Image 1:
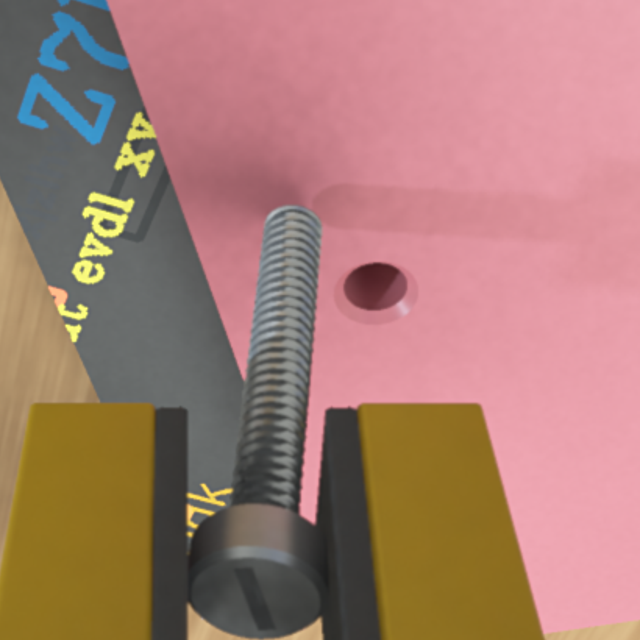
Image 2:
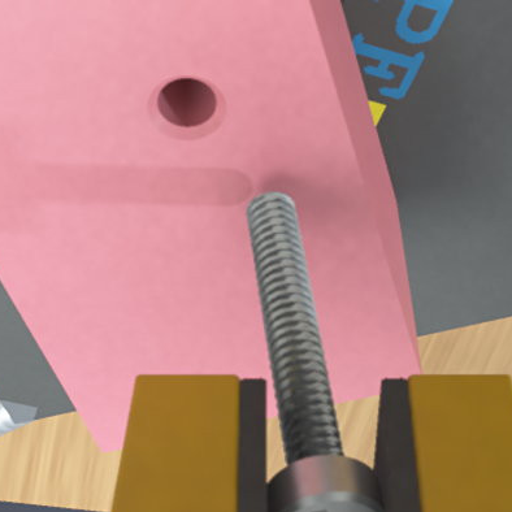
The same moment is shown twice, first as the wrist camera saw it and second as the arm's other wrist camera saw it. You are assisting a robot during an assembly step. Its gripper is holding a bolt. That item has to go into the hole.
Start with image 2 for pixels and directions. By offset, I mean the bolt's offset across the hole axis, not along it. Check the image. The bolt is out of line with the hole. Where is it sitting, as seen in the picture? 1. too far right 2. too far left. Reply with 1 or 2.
1
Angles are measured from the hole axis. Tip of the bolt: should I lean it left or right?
Right.
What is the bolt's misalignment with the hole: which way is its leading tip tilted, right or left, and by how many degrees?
Left, 5 degrees
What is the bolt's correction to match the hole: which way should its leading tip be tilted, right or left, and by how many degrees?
Right, 5 degrees
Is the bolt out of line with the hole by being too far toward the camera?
No
